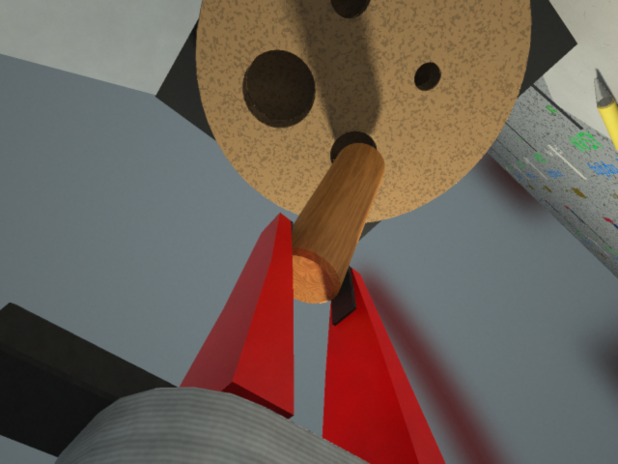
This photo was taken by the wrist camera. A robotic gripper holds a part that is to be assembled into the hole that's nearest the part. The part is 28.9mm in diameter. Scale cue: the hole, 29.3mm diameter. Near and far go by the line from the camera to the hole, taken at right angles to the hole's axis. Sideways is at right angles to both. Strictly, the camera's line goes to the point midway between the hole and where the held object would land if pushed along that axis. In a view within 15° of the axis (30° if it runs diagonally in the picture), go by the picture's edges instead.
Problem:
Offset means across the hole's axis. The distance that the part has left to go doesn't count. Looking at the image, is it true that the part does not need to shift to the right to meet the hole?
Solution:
Yes

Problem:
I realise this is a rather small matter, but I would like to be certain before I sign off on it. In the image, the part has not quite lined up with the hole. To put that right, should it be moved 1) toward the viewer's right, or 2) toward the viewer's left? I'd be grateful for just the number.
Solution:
2

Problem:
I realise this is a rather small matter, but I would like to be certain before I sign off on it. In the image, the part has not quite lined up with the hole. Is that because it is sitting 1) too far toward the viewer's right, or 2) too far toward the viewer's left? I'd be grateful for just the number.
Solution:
1

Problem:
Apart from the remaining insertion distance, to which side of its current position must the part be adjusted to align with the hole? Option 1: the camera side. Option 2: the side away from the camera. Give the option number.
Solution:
1

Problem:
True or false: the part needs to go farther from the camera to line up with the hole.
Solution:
False

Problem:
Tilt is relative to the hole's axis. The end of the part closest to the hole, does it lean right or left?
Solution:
It leans right.

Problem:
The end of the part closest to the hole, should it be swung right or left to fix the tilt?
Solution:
It should be swung left.
